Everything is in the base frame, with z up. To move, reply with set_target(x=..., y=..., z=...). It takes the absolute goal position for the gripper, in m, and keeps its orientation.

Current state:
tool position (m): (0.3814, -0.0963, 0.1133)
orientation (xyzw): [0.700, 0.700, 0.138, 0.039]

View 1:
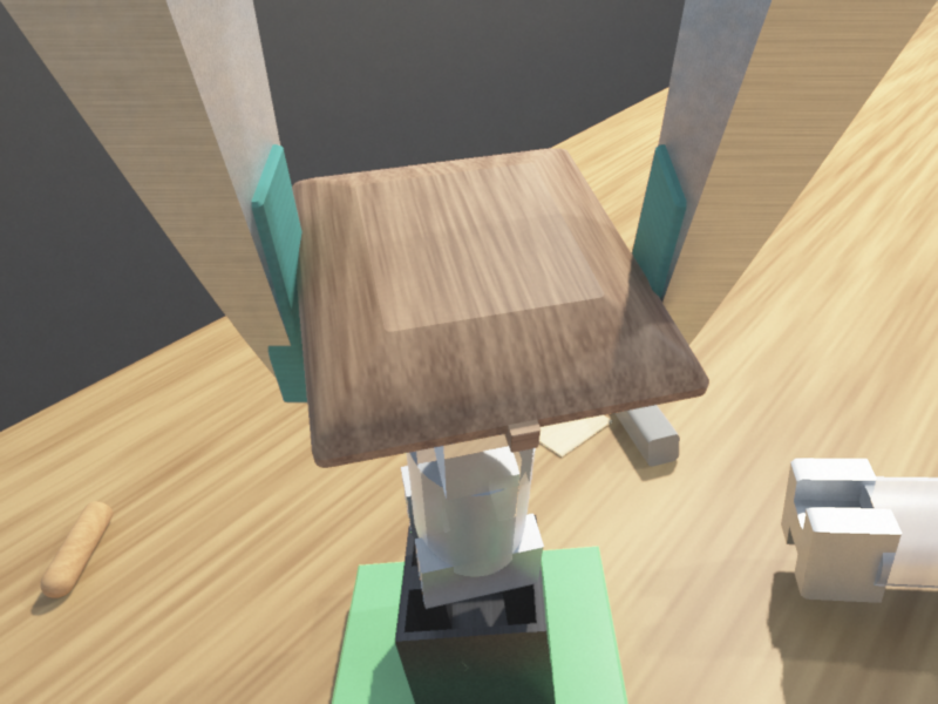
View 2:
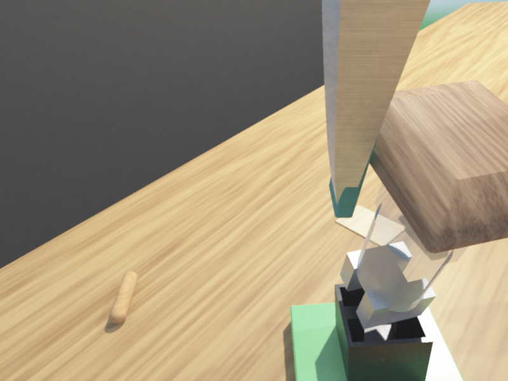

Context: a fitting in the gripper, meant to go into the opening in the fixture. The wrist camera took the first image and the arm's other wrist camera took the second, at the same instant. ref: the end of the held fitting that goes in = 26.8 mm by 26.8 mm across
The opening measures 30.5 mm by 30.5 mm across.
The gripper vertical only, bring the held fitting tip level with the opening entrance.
set_target(x=0.3814, y=-0.0963, z=0.1081)

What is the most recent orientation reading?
[0.700, 0.700, 0.138, 0.039]

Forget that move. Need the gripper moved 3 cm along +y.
set_target(x=0.3814, y=-0.0663, z=0.1133)
